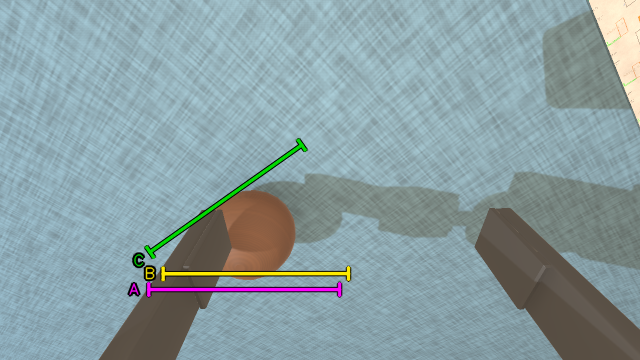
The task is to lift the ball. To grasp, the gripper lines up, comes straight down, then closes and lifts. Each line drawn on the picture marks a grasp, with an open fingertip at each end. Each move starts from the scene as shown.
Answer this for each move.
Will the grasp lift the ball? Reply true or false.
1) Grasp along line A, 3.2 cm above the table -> false
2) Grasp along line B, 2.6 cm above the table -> false
